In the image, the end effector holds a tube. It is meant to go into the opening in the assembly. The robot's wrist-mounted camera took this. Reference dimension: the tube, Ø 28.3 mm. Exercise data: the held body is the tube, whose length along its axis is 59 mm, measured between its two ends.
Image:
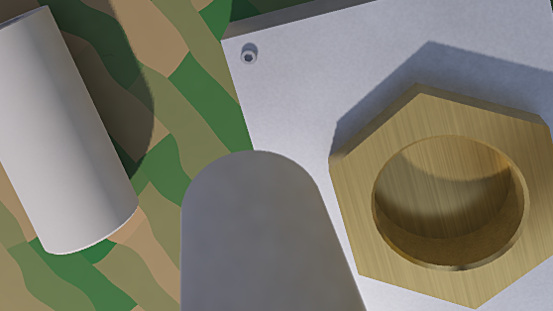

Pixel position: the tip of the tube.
x=252, y=216
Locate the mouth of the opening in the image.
x=448, y=204
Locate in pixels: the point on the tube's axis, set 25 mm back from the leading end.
x=267, y=296
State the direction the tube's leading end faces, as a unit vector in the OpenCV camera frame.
[0.00, -0.25, 0.97]
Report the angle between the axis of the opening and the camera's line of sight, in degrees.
30°
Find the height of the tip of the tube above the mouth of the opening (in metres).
0.029 m
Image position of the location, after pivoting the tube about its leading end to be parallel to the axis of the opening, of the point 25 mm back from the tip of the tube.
x=238, y=294
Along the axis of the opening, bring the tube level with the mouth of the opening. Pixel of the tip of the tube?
x=262, y=154
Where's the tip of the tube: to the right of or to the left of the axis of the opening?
left
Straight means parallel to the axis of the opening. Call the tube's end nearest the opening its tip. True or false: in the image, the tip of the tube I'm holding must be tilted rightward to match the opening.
True
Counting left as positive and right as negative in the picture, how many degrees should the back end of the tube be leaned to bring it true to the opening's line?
10°
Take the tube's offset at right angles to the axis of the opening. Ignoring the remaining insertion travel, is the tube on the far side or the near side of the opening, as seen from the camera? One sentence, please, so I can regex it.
It is on the near side.
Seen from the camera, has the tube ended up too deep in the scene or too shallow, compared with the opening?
Too shallow
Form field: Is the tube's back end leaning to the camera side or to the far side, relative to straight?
The back end leans 2° to the far side.
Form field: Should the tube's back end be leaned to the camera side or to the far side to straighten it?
The back end should be leaned 2° to the camera side.
